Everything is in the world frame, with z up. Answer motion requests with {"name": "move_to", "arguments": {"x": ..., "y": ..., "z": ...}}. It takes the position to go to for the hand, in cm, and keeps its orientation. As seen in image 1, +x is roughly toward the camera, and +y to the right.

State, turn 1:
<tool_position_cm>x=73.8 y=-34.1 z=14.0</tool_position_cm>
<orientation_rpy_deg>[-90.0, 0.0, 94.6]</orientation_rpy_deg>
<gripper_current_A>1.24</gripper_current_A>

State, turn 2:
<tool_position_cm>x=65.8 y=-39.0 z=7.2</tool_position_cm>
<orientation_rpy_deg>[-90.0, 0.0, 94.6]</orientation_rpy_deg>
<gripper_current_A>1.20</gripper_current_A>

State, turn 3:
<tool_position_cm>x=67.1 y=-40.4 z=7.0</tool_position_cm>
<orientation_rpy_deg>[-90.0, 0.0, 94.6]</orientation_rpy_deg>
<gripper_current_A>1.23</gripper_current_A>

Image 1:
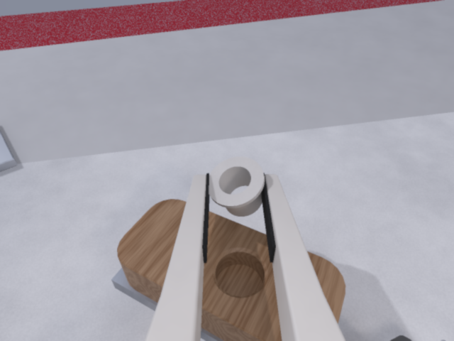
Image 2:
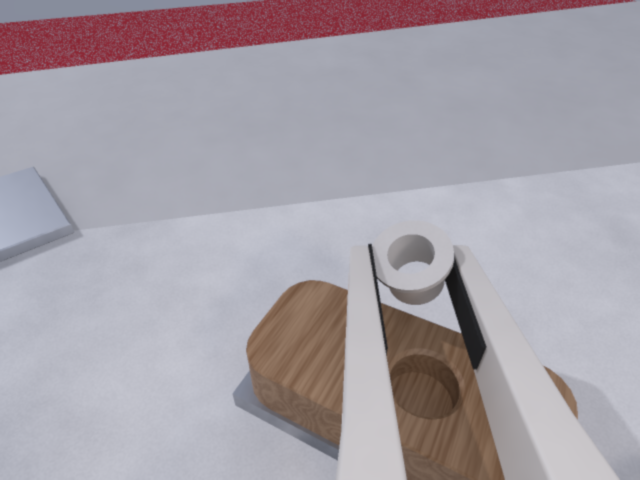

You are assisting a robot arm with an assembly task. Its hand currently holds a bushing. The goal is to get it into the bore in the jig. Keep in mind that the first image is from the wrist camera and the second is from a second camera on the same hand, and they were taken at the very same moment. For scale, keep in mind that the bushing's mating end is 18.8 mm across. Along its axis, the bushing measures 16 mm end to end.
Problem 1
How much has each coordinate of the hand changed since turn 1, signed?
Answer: x=-6.7 y=-6.3 z=-7.0
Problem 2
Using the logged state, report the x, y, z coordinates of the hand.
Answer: x=67.1 y=-40.4 z=7.0
